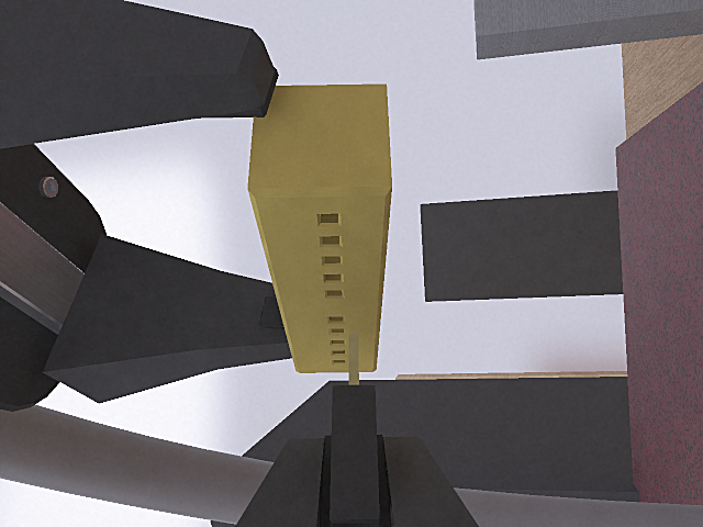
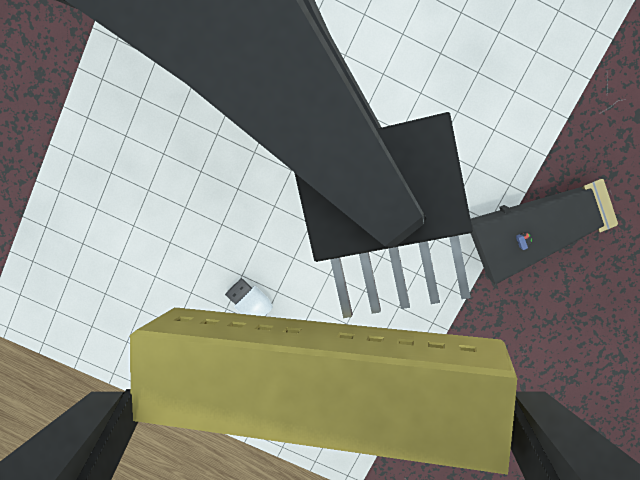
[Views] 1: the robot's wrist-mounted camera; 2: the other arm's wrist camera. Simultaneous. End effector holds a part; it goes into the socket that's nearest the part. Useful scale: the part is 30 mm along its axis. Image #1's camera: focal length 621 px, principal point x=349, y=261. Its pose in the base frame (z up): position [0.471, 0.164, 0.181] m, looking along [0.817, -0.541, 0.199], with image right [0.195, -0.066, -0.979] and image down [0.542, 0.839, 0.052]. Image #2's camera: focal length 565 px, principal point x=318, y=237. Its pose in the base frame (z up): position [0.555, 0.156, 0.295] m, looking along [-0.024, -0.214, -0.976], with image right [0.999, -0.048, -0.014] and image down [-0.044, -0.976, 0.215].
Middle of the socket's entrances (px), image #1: x=338, y=343
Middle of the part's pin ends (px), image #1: x=353, y=370
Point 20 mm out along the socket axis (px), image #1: x=338, y=461
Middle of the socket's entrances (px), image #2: x=405, y=341
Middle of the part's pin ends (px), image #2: x=405, y=307
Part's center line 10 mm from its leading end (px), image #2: x=393, y=250
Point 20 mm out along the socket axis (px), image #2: x=413, y=223
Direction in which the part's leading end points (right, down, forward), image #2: [0.22, 0.97, 0.11]
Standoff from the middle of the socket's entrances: 5.2 mm
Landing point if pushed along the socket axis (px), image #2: x=403, y=336
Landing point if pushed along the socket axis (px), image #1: x=353, y=341
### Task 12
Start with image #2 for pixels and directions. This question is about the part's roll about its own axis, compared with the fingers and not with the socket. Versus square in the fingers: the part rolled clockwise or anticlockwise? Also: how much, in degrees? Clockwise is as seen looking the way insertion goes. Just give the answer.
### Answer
Clockwise, 0.2 deg
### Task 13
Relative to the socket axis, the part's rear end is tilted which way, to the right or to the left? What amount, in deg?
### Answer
Left, 14.9 deg
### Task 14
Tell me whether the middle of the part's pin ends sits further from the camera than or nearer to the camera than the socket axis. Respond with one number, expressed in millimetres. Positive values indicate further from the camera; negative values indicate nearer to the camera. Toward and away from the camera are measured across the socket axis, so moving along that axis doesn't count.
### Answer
2.7
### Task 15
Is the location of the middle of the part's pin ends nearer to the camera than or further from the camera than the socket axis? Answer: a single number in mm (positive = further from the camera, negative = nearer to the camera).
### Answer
2.7
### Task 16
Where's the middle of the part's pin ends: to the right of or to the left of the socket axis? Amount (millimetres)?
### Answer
Left, 0.4 mm
